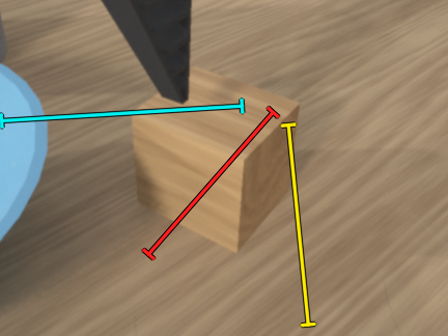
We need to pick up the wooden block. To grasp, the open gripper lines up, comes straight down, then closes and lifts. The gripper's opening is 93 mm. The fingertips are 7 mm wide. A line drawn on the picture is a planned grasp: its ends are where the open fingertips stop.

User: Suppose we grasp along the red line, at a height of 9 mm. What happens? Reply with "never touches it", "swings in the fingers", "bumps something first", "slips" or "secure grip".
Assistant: secure grip
